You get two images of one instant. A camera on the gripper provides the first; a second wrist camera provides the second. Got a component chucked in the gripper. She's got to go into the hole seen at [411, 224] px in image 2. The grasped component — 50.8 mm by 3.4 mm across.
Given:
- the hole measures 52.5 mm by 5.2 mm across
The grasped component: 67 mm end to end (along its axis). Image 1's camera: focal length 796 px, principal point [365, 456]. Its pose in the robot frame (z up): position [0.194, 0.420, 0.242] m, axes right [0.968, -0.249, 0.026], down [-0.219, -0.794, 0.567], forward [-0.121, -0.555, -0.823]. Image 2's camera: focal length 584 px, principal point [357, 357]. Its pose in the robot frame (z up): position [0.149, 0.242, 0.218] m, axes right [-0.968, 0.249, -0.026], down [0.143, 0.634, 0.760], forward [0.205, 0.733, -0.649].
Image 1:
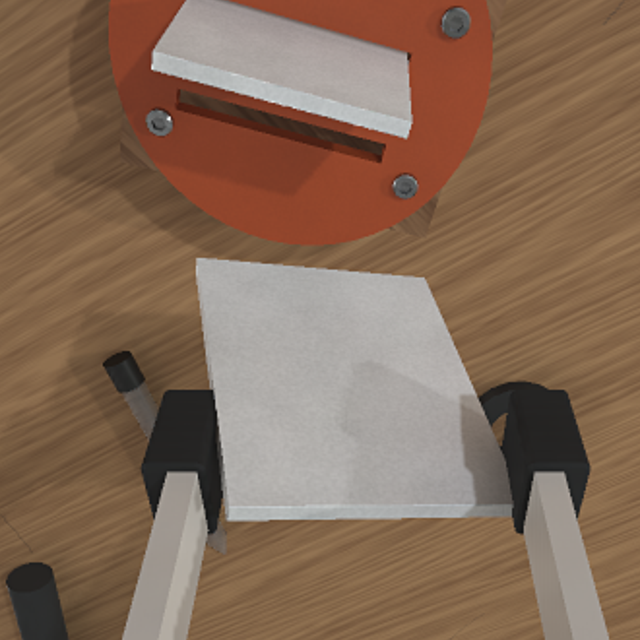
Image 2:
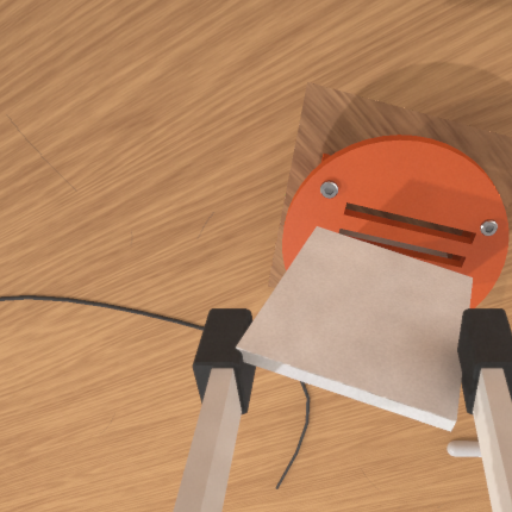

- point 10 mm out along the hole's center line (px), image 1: [278, 143]
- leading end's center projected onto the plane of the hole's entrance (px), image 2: [385, 190]
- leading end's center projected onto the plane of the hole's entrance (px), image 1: [325, 180]
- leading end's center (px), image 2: [393, 256]
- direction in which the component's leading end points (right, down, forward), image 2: [0.21, -0.57, 0.79]
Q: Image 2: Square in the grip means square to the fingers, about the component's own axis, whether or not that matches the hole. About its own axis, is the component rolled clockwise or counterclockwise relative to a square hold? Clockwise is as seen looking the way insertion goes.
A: clockwise
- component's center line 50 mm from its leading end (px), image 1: [361, 437]
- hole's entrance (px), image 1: [282, 127]
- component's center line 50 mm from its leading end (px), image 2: [359, 346]
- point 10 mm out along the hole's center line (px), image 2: [413, 236]
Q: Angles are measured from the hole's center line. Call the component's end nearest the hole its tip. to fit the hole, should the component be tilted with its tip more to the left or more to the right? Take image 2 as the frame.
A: left
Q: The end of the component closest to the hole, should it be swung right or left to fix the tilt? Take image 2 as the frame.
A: It should be swung left.
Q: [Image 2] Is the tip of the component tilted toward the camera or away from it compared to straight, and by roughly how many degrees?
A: Away from the camera, 7°
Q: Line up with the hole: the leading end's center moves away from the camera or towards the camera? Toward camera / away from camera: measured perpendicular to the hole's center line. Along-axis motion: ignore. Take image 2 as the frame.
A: away
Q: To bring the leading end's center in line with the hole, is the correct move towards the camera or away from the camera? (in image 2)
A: away
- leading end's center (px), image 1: [314, 274]
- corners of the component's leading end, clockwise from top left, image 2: [316, 225], [473, 277], [469, 286], [314, 235]
